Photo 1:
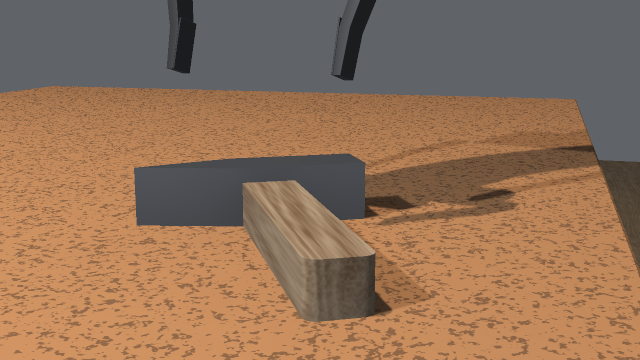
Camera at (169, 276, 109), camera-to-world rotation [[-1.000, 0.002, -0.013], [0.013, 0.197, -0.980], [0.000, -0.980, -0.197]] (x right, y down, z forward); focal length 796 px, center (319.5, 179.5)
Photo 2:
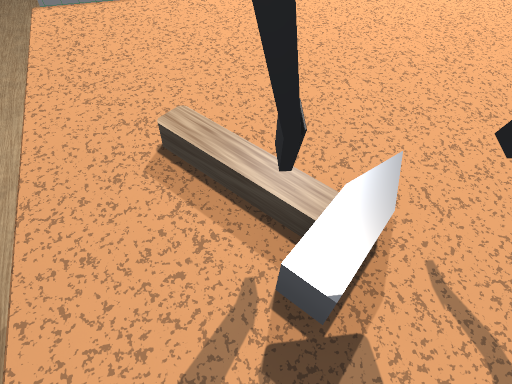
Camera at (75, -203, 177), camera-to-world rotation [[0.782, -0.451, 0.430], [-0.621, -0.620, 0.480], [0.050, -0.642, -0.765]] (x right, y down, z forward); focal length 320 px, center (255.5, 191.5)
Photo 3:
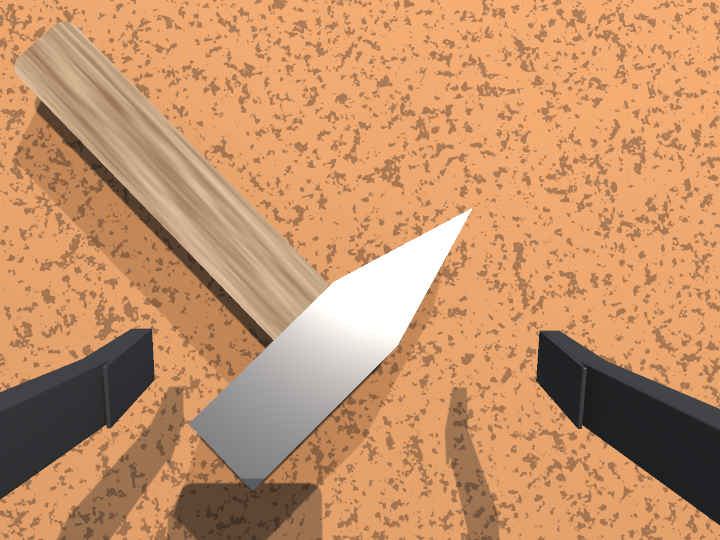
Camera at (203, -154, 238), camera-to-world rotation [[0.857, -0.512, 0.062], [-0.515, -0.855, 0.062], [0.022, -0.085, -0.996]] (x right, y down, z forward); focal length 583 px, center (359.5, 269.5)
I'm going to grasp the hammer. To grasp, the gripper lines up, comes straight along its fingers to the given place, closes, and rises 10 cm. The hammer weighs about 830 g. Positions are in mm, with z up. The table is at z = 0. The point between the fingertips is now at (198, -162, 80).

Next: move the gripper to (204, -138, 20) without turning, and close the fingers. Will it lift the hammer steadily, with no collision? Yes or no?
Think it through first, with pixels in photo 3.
Open fingertips: (189, 280) and (465, 282)
Their height above the table: 20 mm
Way in: clear.
The fingers overlap it by 14 mm from their tips.
They meet a corner or a slope.
That's too steep for friction to hold.
Answer: No
